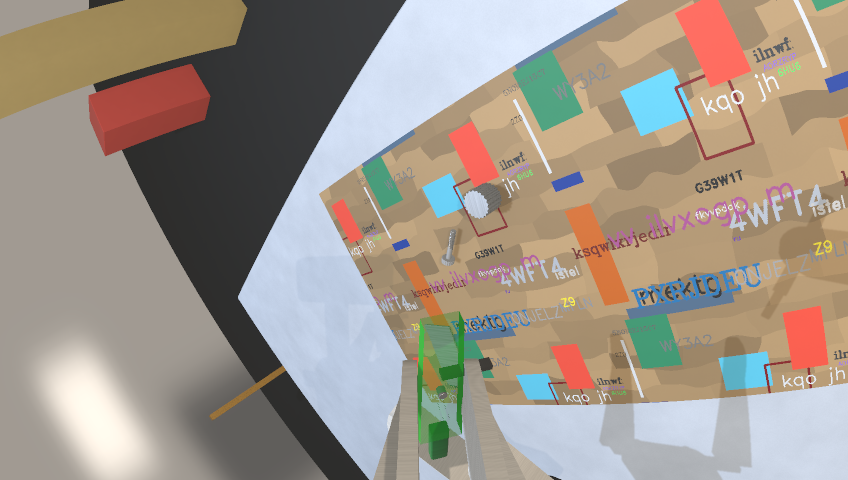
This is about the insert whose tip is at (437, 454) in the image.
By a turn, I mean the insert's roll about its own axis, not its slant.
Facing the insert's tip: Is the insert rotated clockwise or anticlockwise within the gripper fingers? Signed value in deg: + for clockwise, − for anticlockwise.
14
